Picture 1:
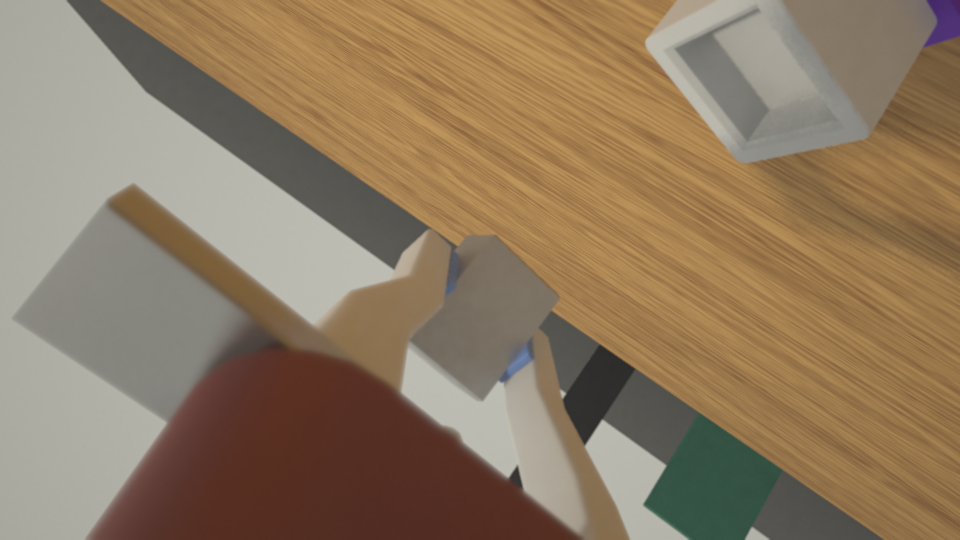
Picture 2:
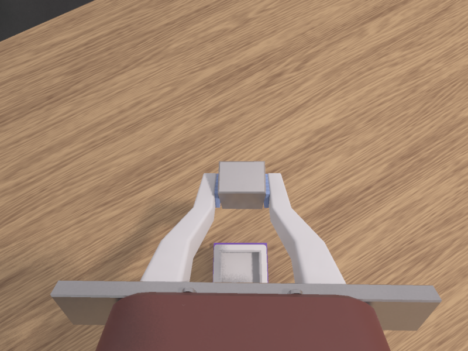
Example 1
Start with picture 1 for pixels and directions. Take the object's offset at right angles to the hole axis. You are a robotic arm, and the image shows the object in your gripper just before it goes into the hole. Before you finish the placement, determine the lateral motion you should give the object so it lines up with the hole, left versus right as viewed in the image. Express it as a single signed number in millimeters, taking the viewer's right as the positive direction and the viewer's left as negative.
+18.8 mm
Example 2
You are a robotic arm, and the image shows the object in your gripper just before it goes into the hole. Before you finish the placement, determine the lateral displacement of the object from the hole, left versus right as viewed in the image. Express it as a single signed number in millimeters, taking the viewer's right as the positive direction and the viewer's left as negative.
-18.8 mm
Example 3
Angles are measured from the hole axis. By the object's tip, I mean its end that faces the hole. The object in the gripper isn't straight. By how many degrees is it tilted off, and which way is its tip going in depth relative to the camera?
3.3°, tip toward the camera
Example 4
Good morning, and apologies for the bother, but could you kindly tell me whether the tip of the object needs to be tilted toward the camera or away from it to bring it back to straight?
Away
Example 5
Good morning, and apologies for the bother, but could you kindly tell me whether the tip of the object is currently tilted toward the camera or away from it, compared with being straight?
Toward
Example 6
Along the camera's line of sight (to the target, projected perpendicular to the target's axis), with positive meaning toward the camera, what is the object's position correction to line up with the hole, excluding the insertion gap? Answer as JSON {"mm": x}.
{"mm": 36.9}
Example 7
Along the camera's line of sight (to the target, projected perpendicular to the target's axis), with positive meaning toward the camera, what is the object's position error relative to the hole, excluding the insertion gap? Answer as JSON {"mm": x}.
{"mm": -36.9}
